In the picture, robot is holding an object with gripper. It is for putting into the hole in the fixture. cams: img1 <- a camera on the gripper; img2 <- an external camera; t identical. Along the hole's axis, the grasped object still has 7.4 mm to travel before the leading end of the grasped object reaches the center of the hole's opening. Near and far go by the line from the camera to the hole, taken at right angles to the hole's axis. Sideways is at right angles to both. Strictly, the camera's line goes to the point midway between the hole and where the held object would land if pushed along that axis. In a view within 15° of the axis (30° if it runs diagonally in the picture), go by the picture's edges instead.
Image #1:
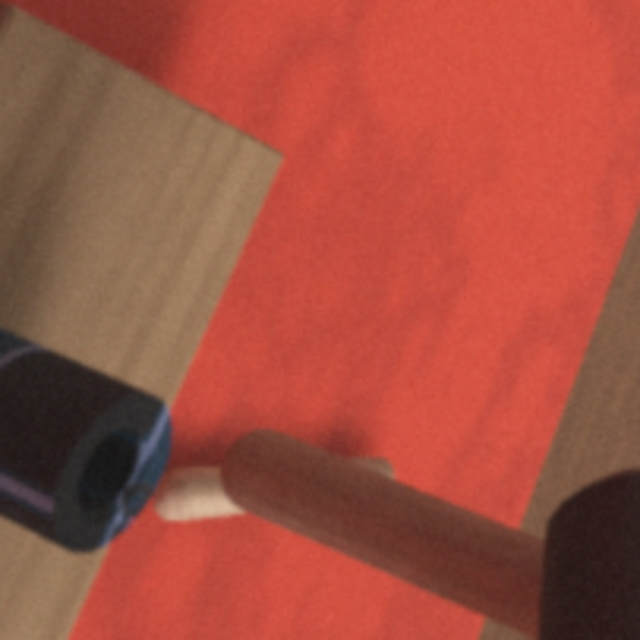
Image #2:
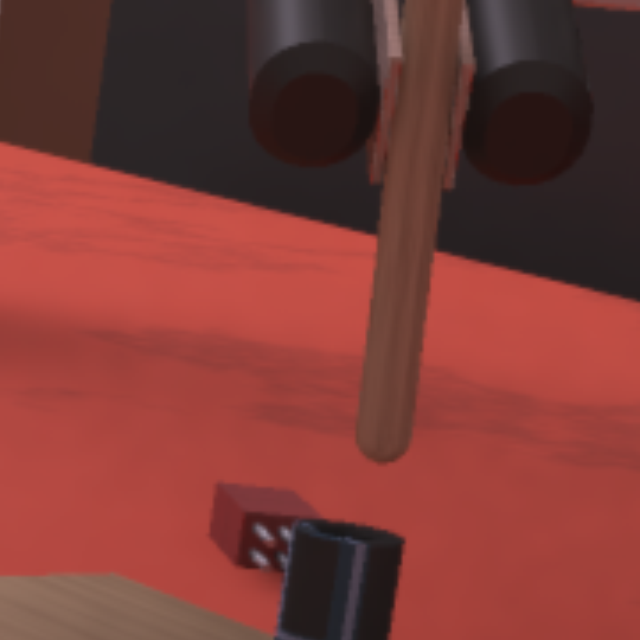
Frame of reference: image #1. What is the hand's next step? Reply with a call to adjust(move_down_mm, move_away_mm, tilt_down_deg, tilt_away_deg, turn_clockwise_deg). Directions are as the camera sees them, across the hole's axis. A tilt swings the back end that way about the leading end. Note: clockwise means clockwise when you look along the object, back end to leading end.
adjust(3.7, -0.3, 1, -3, 0)
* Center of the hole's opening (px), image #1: [115, 472]
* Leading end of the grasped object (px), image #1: [229, 457]
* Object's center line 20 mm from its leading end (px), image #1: [490, 568]
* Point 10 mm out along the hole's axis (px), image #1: [229, 526]
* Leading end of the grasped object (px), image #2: [380, 462]
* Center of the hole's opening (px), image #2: [348, 532]
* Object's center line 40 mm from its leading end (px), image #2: [432, 17]
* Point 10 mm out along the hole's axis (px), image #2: [364, 426]
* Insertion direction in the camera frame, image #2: [-0.13, 0.97, 0.21]
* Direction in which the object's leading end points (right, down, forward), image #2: [-0.08, 0.96, 0.26]
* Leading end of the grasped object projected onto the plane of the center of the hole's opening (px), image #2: [367, 541]
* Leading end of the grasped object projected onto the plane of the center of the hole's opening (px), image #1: [147, 420]
